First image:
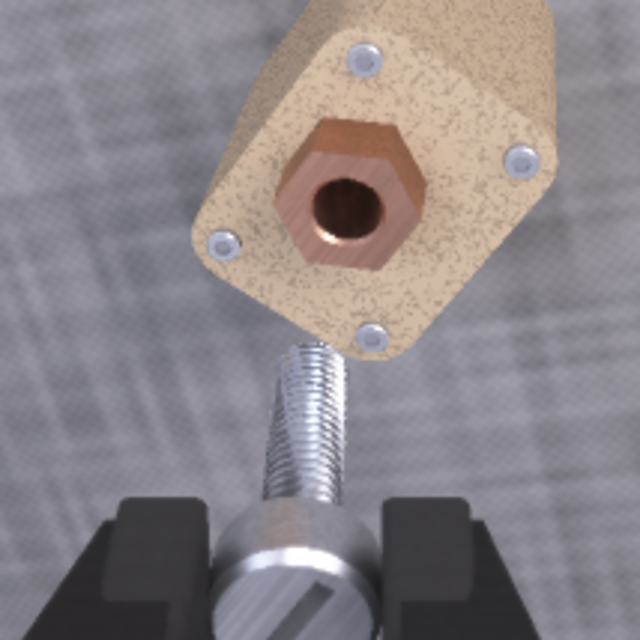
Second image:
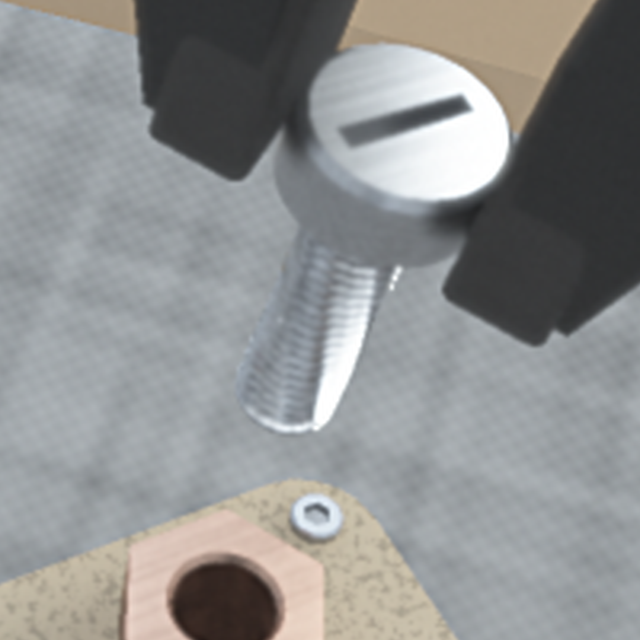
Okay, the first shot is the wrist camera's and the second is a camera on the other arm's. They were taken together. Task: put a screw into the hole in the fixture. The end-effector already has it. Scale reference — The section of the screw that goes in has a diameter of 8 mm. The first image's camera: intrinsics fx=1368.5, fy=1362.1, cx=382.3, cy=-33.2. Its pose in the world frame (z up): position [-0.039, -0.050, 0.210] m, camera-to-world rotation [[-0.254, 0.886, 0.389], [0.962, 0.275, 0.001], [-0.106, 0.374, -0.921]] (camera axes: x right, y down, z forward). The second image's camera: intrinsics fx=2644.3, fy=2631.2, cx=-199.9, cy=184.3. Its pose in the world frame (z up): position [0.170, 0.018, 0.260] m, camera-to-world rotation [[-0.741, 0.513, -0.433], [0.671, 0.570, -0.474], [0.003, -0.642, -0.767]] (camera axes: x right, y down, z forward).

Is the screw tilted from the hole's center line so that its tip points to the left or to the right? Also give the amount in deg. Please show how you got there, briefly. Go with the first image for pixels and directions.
Tip at [312, 369]
30 mm back along its center line: [295, 582]
If it were straight, that would be at [260, 586]
The difference has a component of 33.4 px to the right
At about 11.27 px/mm, that's 33.4 / 11.27 = 3.0 mm
Its back end leans asin(3.0 / 30) = 6° that way, so its tip points to the left
Answer: 6° left
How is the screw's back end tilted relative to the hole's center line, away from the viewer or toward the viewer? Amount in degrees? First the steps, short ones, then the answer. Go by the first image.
If it were straight, the screw would be seen about 40° from end-on
It's seen about 37° from end-on
Its back end leans 40 - 37 = 3° toward the viewer, so its tip points away from the viewer
Answer: 3° toward
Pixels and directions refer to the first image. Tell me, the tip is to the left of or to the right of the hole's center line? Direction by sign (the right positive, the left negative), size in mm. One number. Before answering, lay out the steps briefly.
Tip at [312, 369], hole at [346, 212]
Gap along the axis ≈ 31.9 mm
Pushed straight in, it lands at [349, 212]
Its miss has a component of 3.2 px to the right
Scale that way ≈ 7.66 px/mm
Offset = 3.2 / 7.66 = 0.4 mm
Answer: 0.4
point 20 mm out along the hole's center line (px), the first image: [324, 304]
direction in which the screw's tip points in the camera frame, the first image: [0.00, -0.35, 0.93]
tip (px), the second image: [281, 395]
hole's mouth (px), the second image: [225, 602]
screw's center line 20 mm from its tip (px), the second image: [349, 246]
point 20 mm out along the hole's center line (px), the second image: [256, 477]
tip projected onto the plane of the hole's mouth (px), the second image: [230, 604]
